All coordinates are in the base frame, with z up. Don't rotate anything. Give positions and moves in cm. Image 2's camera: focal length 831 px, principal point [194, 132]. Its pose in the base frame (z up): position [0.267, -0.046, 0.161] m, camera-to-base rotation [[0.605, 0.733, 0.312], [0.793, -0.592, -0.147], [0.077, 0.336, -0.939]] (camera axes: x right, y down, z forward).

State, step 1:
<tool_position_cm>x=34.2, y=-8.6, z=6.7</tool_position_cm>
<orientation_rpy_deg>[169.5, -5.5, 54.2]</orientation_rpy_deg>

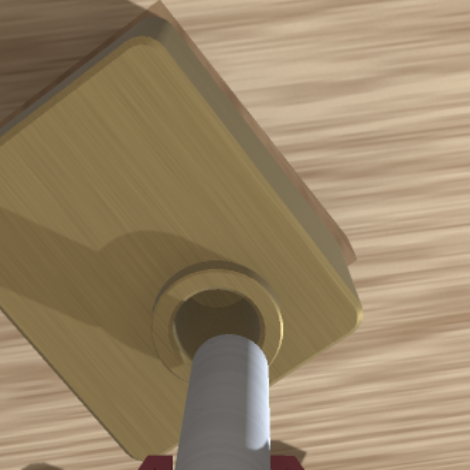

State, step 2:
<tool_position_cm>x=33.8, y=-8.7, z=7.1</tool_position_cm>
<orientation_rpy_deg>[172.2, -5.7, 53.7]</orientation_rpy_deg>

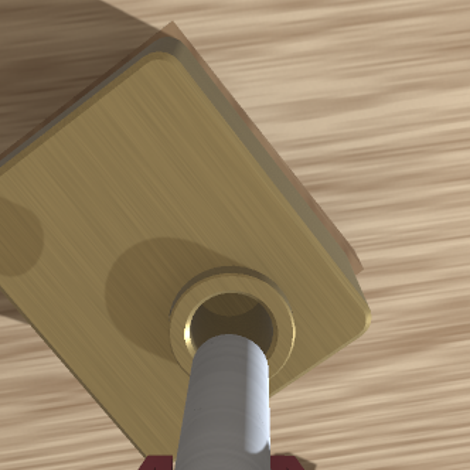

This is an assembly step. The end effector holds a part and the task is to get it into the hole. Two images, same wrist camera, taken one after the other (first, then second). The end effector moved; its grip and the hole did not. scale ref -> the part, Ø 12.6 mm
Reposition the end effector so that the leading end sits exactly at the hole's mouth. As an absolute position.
x=33.8, y=-8.5, z=6.3
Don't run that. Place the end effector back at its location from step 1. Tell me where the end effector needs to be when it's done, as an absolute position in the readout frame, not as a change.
x=34.2, y=-8.6, z=6.7
